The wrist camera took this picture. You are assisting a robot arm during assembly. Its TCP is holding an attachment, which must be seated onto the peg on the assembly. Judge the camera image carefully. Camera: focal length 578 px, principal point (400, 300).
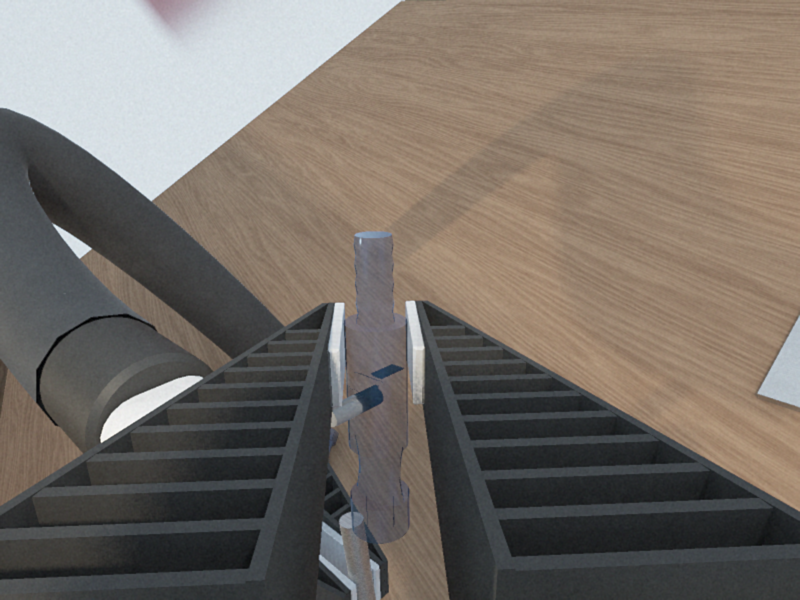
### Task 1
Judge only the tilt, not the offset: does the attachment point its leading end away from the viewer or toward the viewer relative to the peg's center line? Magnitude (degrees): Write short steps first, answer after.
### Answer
If it were straight, the attachment would be seen about 51° from end-on
It's seen about 52° from end-on
Its rear end leans 52 - 51 = 1° away from the viewer, so its leading end points toward the viewer
So: 1° toward
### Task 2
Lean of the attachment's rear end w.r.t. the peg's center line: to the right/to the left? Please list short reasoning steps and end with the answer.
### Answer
Leading end at (380, 524)
50 mm back along its center line: (376, 352)
If it were straight, that would be at (355, 355)
The difference has a component of 20.8 px to the right
At about 4.11 px/mm, that's 20.8 / 4.11 = 5.1 mm
Its rear end leans asin(5.1 / 50) = 6° that way, so its leading end points to the left
So: right
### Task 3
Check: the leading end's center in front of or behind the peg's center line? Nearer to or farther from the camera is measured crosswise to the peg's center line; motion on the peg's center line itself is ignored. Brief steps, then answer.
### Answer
Leading end at (380, 524), peg at (351, 519)
Gap along the axis ≈ 2.2 mm
Pushed straight on, it lands at (381, 531)
Its miss has a component of 17.0 px toward the viewer
Scale that way ≈ 2.42 px/mm
Offset = 17.0 / 2.42 = 7.0 mm
So: in front
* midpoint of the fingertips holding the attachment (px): (375, 326)
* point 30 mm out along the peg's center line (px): (335, 426)
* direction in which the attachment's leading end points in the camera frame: [0.01, 0.96, 0.29]
